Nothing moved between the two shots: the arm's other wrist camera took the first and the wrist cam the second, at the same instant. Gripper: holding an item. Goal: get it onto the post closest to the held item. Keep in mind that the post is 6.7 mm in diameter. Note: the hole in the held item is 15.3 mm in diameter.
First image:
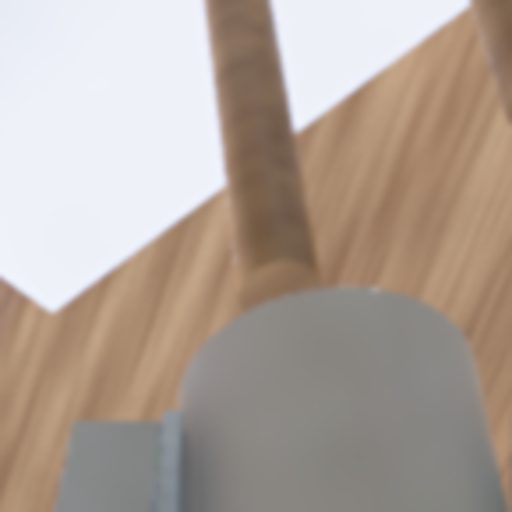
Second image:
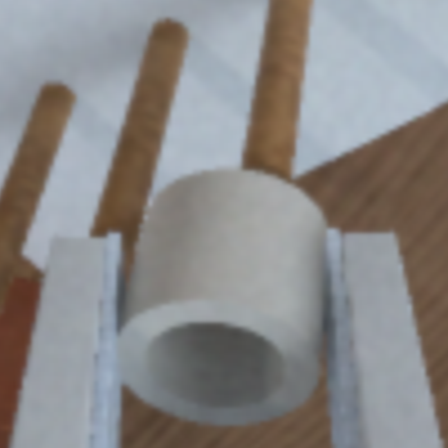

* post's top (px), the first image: (280, 292)
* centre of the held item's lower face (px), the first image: (327, 387)
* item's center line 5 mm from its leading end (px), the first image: (336, 448)
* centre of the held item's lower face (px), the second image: (236, 233)
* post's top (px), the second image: (264, 183)
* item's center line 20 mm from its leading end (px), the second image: (216, 358)
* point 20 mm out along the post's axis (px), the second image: (245, 303)
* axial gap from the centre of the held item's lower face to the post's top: 9 mm
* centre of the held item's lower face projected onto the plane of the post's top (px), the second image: (245, 181)
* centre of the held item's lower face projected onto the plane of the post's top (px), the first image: (311, 289)

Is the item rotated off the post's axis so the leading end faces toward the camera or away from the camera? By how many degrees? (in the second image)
away, 2.9°

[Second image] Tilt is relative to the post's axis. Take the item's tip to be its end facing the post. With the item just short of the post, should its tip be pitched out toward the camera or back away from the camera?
Out toward the camera

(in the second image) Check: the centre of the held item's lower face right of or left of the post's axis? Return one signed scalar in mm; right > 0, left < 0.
-2

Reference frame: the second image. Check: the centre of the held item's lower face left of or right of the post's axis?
left
